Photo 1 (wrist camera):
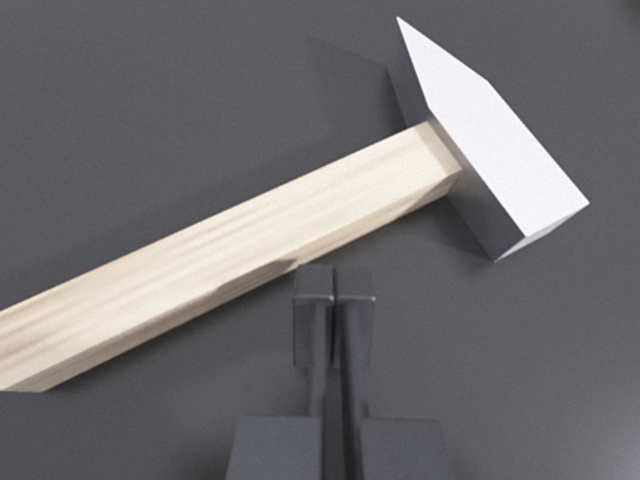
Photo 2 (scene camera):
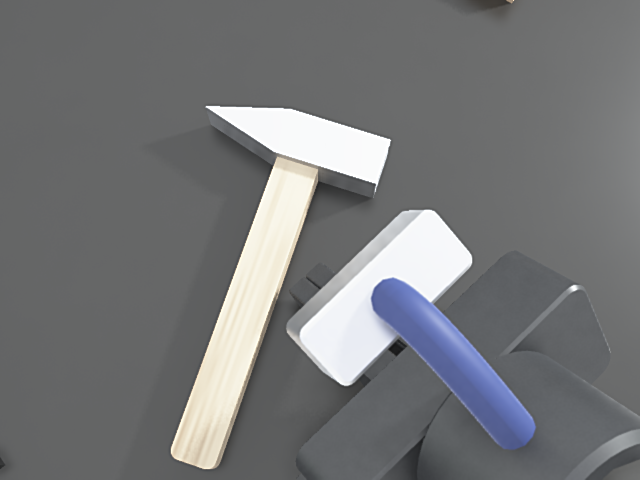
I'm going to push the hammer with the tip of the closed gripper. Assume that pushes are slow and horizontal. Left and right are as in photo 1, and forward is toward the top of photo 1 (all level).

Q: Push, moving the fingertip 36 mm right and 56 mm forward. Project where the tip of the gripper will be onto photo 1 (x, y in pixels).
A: (430, 145)

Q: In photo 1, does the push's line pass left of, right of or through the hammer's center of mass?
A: Left of it

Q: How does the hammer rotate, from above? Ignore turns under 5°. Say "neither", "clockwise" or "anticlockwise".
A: clockwise

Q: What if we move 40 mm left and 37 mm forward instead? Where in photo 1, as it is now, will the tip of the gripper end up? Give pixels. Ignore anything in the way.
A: (213, 191)
